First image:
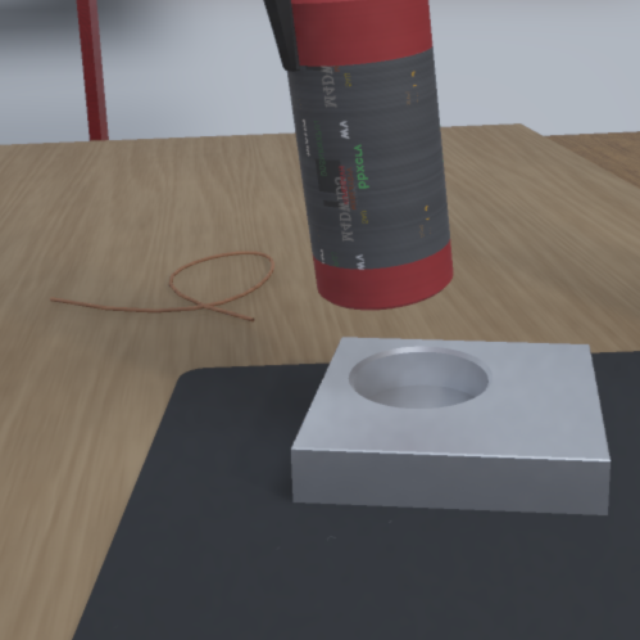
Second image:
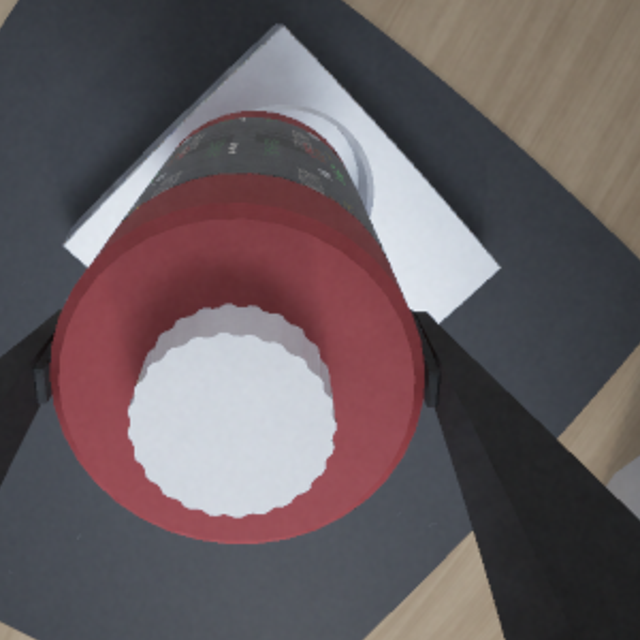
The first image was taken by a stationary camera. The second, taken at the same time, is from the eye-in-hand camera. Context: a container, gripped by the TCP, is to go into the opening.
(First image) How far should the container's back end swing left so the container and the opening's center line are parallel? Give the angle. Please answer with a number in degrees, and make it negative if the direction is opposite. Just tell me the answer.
-5

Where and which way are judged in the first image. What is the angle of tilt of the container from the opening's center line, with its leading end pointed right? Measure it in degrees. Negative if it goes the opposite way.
5

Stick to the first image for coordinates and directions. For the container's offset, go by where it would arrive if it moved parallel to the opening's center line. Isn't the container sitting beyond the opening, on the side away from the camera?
No

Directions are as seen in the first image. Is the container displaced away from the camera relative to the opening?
No

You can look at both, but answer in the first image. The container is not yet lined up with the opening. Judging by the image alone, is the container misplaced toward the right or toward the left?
Toward the left

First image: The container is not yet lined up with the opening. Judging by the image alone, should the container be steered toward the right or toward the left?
Toward the right

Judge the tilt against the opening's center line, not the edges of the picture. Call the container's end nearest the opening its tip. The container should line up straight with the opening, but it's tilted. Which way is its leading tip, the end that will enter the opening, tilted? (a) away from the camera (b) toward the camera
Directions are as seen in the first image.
a

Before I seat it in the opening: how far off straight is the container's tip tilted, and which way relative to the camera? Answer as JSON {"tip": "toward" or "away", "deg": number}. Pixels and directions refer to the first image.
{"tip": "away", "deg": 3}
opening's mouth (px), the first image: [420, 375]
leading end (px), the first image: [386, 282]
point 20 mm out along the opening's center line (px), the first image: [420, 335]
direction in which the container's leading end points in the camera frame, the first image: [0.08, 0.95, 0.31]
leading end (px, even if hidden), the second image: [255, 208]
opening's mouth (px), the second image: [284, 195]
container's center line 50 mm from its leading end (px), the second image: [250, 253]
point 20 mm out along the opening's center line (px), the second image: [290, 208]
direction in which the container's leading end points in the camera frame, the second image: [0.05, -0.40, 0.92]
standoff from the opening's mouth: 47.4 mm
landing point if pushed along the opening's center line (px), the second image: [244, 178]
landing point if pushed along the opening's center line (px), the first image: [387, 379]
